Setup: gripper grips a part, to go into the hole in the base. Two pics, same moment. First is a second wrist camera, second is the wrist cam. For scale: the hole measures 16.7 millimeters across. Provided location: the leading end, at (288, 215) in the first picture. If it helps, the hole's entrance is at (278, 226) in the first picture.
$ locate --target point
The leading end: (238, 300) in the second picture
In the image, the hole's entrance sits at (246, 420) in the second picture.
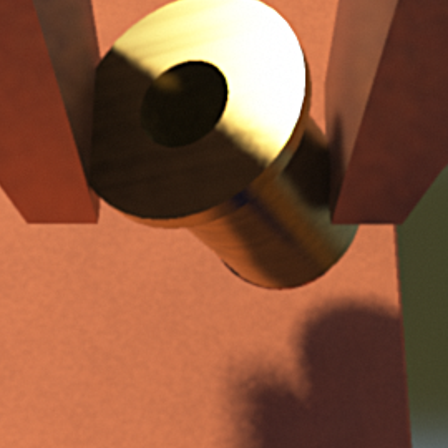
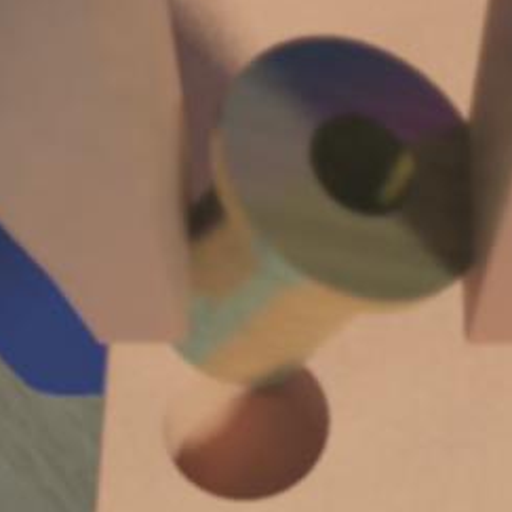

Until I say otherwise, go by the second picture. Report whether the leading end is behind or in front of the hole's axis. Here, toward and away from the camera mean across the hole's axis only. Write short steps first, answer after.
The second picture: leading end at (238, 300), hole at (246, 420)
The first picture: leading end at (288, 215), hole at (278, 226)
Let g be the gap along the axis, d the offset away from the second picture's camera, and s the offset to the right in the second picture
s ≈ 0.9 mm
In the second picture it looks 10.7 mm out along the axis: 0.36 g + 0.93 d - 0.01 s = 10.7
In the first picture it looks 1.2 mm out along the axis: 0.41 g - 0.87 d - 0.28 s = 1.2
Solving: g = 15.4 mm, d = 5.6 mm
Final answer: Behind

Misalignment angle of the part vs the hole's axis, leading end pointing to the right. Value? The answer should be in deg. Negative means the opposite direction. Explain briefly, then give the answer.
Leading end at (238, 300)
20 mm back along its center line: (331, 198)
If it were straight, that would be at (221, 183)
The difference has a component of 107.6 px to the right
At about 13.13 px/mm, that's 107.6 / 13.13 = 8.2 mm
Its back end leans asin(8.2 / 20) = 24° that way, so its leading end points to the left
Final answer: -24

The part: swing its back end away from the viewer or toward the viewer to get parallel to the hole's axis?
Away

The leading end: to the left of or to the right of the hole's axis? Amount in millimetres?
0.9 mm right

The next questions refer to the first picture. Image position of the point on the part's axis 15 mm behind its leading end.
(231, 154)

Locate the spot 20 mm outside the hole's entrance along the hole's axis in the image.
(289, 148)

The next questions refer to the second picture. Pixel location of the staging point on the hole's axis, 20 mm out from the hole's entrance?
(233, 336)

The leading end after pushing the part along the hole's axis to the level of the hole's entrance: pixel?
(247, 368)

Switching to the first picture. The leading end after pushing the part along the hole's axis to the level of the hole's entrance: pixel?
(279, 269)
